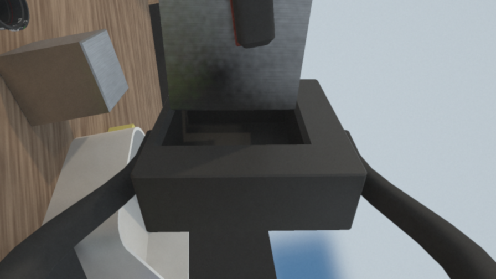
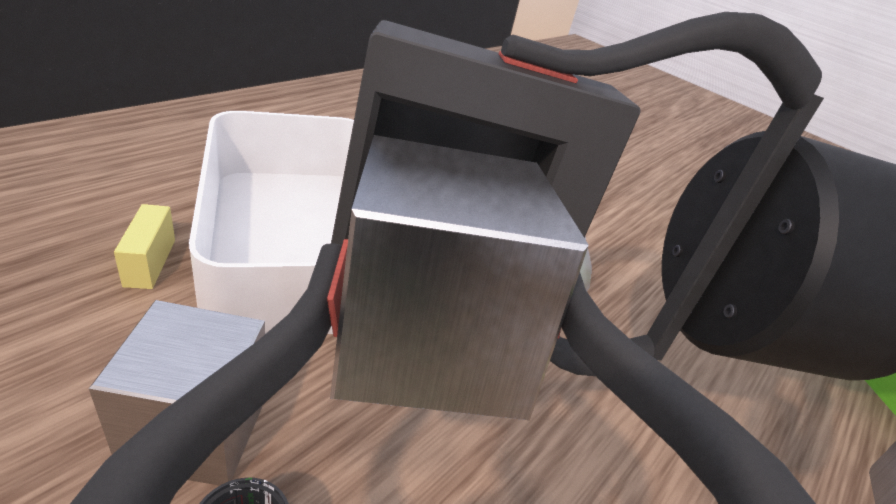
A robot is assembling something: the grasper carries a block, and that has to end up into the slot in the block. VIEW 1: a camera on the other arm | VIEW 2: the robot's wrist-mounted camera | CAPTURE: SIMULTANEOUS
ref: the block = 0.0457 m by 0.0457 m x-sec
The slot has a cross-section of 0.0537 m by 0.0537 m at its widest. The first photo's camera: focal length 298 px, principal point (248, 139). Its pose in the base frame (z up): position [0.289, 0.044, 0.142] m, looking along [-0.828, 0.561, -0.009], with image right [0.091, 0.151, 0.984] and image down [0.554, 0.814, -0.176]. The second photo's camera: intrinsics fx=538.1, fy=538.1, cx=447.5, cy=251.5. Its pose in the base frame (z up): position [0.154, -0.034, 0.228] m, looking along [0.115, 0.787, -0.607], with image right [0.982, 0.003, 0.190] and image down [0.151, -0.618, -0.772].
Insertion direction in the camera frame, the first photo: [0.00, 0.83, 0.56]
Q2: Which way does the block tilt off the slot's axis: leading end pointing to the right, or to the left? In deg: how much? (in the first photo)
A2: 2.9 deg left
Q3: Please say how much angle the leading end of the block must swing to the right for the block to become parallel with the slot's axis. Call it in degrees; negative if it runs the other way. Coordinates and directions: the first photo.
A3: 2.9
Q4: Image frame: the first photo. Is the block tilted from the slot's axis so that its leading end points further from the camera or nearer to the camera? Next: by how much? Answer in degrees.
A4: 0.5 deg further
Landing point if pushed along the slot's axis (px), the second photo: (441, 208)
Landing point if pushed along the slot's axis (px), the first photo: (231, 106)
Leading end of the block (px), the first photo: (231, 85)
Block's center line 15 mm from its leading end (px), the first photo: (231, 51)
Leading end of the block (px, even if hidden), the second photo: (442, 222)
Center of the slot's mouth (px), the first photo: (234, 108)
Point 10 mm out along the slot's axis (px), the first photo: (233, 87)
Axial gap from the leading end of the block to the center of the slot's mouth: 10 mm
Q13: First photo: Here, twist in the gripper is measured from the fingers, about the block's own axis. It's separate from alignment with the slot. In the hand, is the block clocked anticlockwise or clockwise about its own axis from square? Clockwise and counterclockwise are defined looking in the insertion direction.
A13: Clockwise
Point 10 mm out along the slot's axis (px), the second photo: (448, 221)
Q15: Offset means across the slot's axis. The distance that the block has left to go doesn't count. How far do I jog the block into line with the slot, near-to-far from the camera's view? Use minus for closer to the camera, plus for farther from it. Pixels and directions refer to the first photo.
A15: -2 mm
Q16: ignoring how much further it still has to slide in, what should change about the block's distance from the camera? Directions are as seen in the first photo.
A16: make it closer
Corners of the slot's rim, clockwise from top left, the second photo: (380, 100), (559, 147), (503, 294), (347, 260)
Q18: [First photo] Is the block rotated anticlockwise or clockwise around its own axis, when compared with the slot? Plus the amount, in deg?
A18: 4.6 deg anticlockwise
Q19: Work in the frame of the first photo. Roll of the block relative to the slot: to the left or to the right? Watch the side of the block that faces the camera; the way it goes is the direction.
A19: Right
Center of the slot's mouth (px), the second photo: (447, 206)
